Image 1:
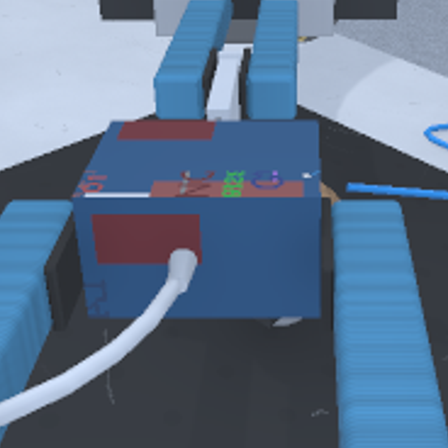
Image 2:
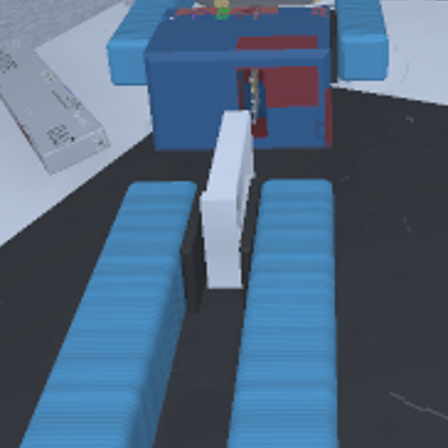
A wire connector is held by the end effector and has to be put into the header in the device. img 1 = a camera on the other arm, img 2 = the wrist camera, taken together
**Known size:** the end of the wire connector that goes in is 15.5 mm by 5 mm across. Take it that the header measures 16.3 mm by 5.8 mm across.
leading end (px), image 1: [219, 140]
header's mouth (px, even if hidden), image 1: [204, 171]
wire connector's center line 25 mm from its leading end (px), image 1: [229, 90]
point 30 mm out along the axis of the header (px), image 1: [220, 102]
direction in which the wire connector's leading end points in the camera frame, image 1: [0.01, 0.38, -0.93]
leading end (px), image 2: [239, 145]
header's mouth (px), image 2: [252, 104]
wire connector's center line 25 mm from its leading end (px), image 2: [225, 227]
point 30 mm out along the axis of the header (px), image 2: [237, 187]
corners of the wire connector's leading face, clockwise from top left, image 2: [223, 110], [250, 109], [254, 178], [229, 179]
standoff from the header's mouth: 14.0 mm
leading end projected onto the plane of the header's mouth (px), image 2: [246, 109]
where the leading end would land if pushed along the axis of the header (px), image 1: [211, 176]

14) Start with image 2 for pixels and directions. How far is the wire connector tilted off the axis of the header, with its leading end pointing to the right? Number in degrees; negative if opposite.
-0.5

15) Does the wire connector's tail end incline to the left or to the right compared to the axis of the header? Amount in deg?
right, 0.5°

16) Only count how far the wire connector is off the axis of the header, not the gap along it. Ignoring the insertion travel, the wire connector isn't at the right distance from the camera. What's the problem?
It's too far from the camera.

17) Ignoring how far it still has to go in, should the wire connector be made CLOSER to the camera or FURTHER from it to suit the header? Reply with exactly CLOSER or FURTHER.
CLOSER

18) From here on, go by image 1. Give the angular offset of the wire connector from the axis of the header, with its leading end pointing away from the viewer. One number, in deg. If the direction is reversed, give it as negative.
-0.3
